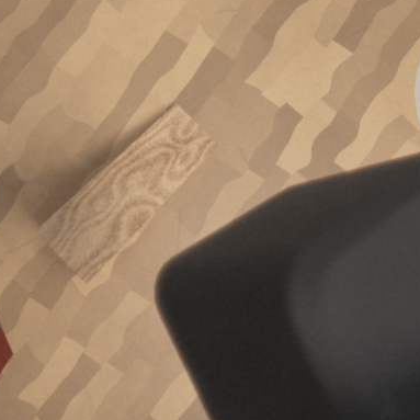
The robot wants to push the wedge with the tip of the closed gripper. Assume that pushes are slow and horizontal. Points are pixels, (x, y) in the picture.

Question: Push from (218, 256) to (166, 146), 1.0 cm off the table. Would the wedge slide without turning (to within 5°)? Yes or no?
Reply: No
